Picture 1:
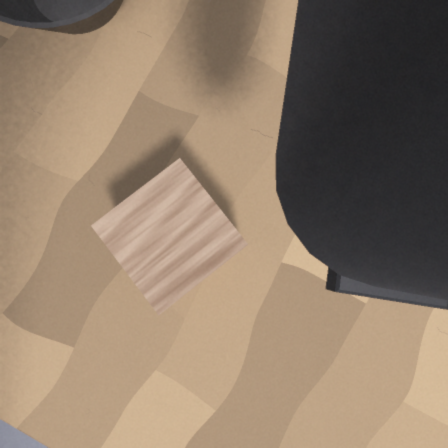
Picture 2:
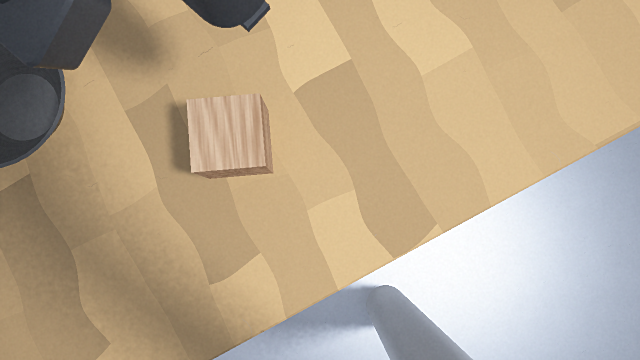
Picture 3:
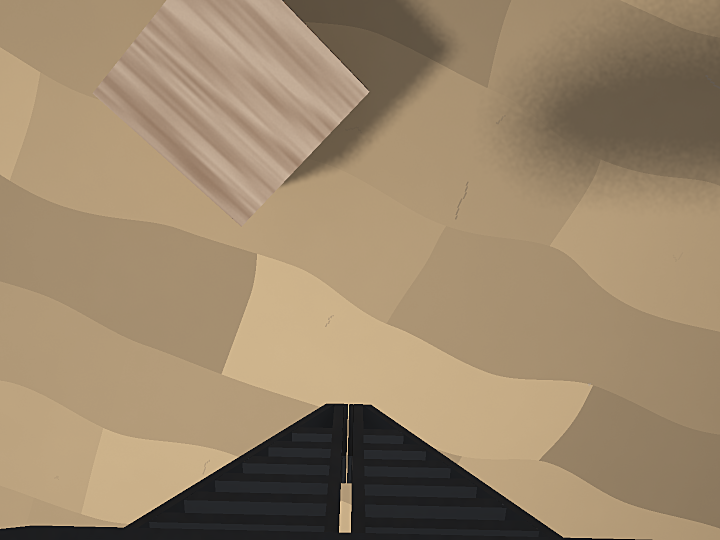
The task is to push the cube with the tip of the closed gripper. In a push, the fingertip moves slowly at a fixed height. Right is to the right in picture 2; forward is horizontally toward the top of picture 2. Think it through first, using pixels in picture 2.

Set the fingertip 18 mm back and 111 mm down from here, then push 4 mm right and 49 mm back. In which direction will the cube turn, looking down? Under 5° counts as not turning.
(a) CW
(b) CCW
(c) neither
Center of mass: [233, 139]
Path: [242, 80] to [246, 135]
Looking along the push, its line passes 13 mm left of the center of mass.
Pushing on the left turns it clockwise.
Answer: a
